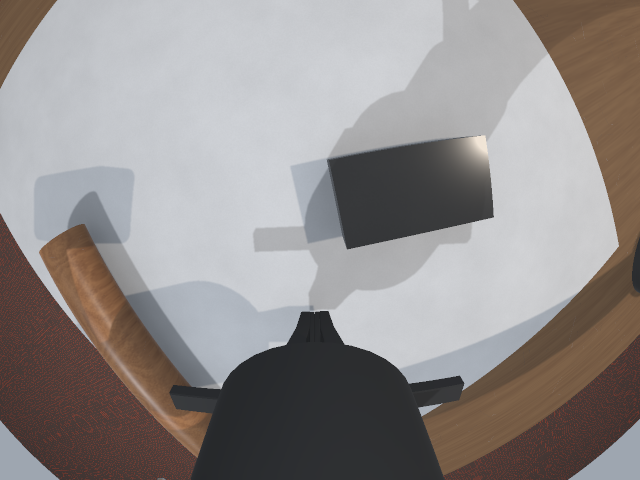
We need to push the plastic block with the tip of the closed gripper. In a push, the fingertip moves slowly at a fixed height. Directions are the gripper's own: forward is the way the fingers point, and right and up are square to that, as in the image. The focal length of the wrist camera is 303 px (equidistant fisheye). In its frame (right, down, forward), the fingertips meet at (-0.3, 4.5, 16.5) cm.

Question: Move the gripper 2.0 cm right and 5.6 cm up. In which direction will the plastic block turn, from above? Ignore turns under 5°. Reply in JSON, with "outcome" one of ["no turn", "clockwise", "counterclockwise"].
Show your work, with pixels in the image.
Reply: The push goes from (315, 320) to (350, 220).
In the image, it goes mostly up.
The center of mass is at (412, 186).
The push's line passes left of the center of mass.
Pushing up, left of the center of mass, turns it clockwise.
Answer: {"outcome": "clockwise"}
